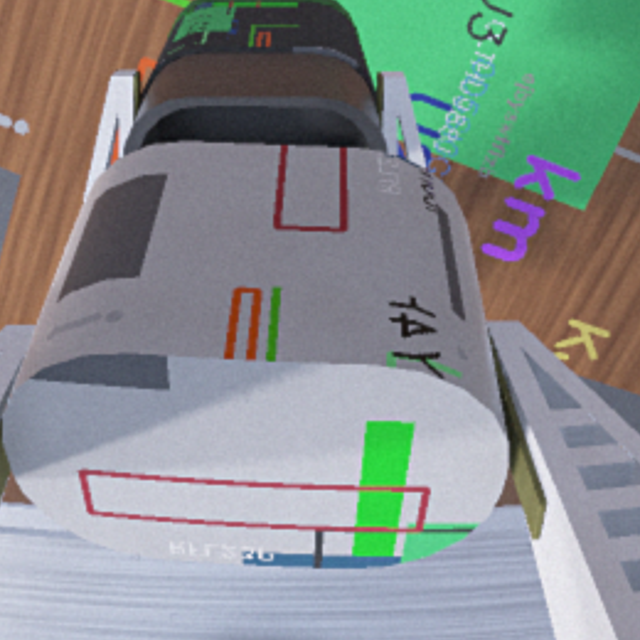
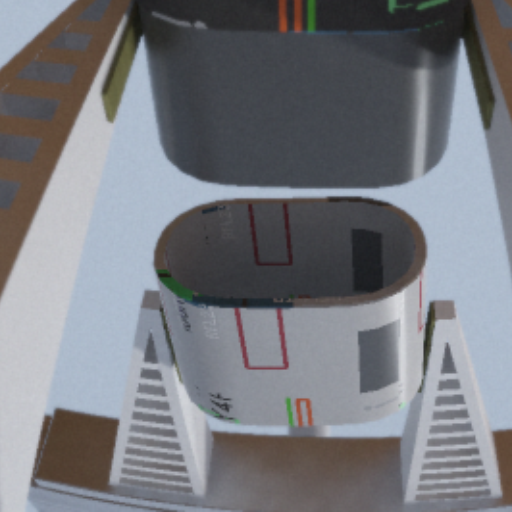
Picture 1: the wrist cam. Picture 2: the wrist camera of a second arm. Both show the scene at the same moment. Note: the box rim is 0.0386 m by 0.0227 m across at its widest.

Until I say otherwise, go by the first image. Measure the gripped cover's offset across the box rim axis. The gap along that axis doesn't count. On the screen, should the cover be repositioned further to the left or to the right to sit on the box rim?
It should be repositioned further to the left.
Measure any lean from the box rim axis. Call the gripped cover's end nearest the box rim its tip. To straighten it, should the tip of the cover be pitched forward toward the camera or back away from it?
The tip should be pitched back away from the camera.
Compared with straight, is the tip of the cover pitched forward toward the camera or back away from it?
The tip is pitched forward toward the camera.
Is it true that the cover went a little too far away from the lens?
No
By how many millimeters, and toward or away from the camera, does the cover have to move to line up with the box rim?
2.6 mm away from the camera.
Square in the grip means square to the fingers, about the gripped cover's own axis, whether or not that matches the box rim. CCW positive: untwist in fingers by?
+1.6°
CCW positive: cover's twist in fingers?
-1.6°
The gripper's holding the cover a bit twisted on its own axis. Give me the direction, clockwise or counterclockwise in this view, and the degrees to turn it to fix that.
Counterclockwise, 1.6°
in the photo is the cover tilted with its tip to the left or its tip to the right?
right
